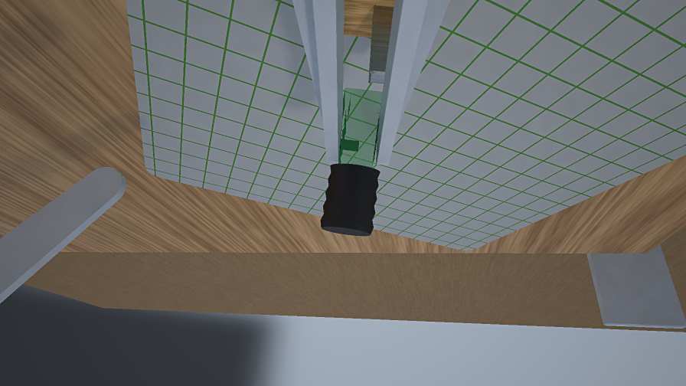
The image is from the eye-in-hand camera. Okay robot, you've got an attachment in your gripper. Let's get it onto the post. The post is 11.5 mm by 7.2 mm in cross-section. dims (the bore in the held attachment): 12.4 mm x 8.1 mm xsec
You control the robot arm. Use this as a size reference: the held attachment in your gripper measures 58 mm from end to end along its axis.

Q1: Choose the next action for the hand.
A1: Tilt the attachment's rear end 4 deg right and 5 deg to the near side, pivoting on its leading end. Shift the attachment 7 mm right and 3 mm to the far side. Then guide it straight on.

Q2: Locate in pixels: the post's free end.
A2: (381, 79)

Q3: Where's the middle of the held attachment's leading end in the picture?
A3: (365, 99)

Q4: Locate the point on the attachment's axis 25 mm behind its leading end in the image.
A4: (357, 151)

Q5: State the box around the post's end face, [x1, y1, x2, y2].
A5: [368, 72, 395, 85]

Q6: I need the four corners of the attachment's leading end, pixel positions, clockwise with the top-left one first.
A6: (344, 86), (388, 91), (384, 111), (344, 106)

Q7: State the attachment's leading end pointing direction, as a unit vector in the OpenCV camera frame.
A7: [0.14, -0.91, 0.40]

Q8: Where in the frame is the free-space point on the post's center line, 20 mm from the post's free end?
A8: (380, 114)

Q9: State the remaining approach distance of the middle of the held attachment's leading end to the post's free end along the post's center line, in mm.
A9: 15 mm

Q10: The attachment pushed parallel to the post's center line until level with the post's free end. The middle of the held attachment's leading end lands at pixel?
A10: (367, 73)
